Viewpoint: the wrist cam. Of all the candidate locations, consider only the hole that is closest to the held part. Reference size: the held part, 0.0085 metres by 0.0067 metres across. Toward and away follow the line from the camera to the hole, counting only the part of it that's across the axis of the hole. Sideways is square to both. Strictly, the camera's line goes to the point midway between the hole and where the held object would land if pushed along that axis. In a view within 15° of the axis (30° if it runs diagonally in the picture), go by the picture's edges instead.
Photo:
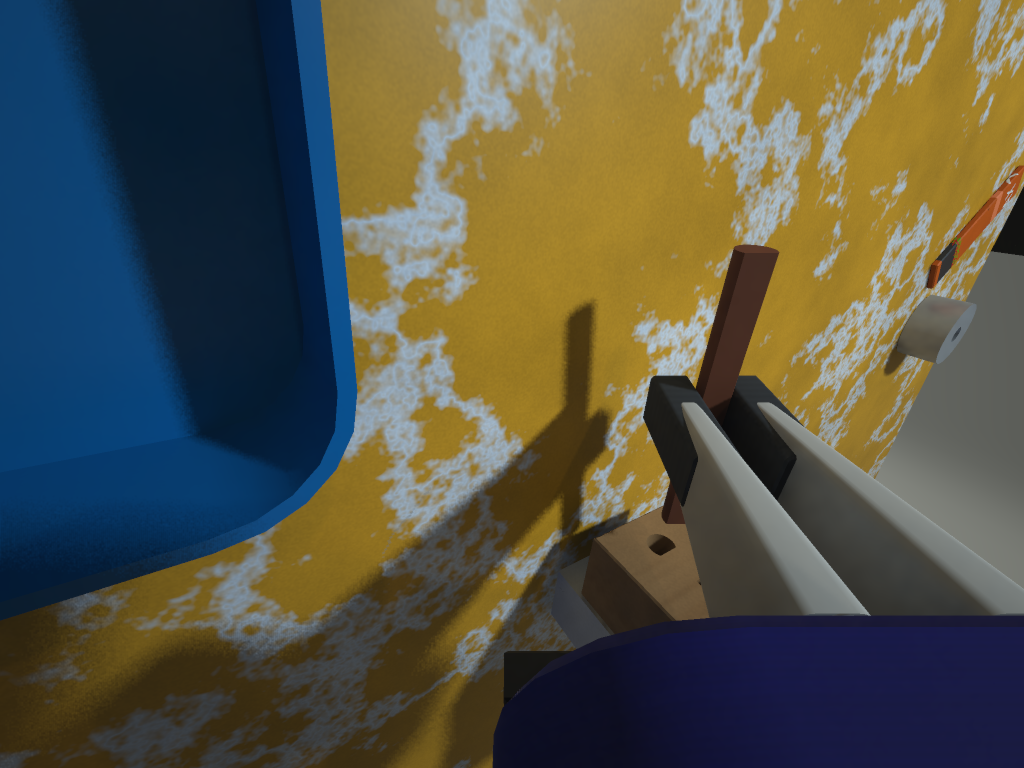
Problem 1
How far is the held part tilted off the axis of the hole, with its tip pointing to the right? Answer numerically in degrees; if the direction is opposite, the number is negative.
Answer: 1

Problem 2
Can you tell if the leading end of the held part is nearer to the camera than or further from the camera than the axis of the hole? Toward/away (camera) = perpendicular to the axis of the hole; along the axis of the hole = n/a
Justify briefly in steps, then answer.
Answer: Tip at (675, 517), hole at (661, 545)
Gap along the axis ≈ 16.6 mm
Pushed straight in, it lands at (662, 555)
Its miss has a component of 8.8 px nearer to the camera
Scale that way ≈ 2.11 px/mm
Offset = 8.8 / 2.11 = 4.2 mm
Answer: nearer

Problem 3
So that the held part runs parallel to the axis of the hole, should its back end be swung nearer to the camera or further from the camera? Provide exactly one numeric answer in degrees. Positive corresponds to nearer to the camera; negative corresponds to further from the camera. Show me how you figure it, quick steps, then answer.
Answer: If it were straight, the held part would be seen about 51° from end-on
It's seen about 44° from end-on
Its back end leans 51 - 44 = 7° nearer to the camera, so its tip points further from the camera
Answer: -7

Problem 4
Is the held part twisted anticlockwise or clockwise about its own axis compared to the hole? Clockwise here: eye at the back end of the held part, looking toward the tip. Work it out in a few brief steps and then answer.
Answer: Across its tip, its midline runs from (661, 517) to (689, 517)
Matched to the hole, that would run from (666, 523) to (684, 512)
So it's rolled about 32° clockwise
Answer: clockwise
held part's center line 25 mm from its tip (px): (693, 457)
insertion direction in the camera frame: [-0.08, 0.89, 0.45]
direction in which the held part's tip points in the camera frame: [0.00, 0.85, 0.53]
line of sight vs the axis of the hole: 47°
